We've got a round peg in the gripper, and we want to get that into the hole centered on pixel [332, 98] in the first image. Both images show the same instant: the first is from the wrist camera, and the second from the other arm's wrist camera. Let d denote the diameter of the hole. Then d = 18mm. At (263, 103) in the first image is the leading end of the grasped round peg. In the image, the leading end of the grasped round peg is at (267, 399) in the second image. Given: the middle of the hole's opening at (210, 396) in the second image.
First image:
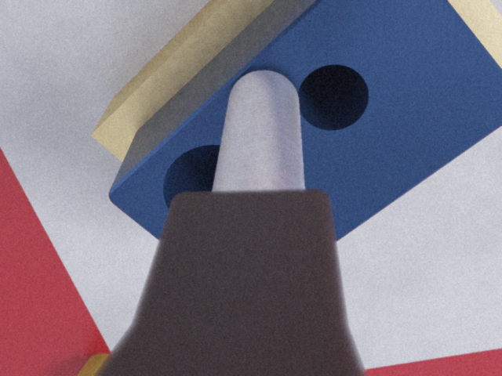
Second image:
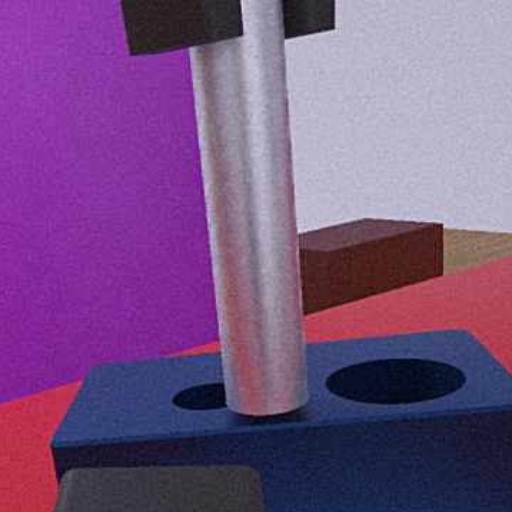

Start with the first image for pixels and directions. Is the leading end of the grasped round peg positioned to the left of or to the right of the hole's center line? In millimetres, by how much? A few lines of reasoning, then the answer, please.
Tip at (263, 103), hole at (332, 98)
Gap along the axis ≈ 2.2 mm
Pushed straight in, it lands at (264, 100)
Its miss has a component of 68.9 px left
Scale that way ≈ 3.96 px/mm
Offset = 68.9 / 3.96 = 17.4 mm
Answer: 17.4 mm left
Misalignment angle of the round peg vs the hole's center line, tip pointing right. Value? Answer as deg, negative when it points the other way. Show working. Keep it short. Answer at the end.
Tip at (263, 103)
30 mm back along its center line: (260, 160)
If it were straight, that would be at (260, 160)
The difference has a component of 0.0 px left
At about 4.77 px/mm, that's 0.0 / 4.77 = 0.0 mm
Its back end leans asin(0.0 / 30) = 0° that way
Answer: 0
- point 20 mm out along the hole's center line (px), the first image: (339, 133)
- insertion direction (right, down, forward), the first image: [0.04, -0.52, 0.85]
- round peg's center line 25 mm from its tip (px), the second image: (257, 286)
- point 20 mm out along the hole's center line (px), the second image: (200, 312)
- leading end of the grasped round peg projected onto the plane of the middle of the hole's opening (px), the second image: (268, 409)
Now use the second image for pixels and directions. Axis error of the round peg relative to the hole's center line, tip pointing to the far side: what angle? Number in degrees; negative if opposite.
0
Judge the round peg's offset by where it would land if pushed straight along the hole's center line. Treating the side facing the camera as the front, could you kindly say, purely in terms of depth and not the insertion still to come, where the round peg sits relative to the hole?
In front of it
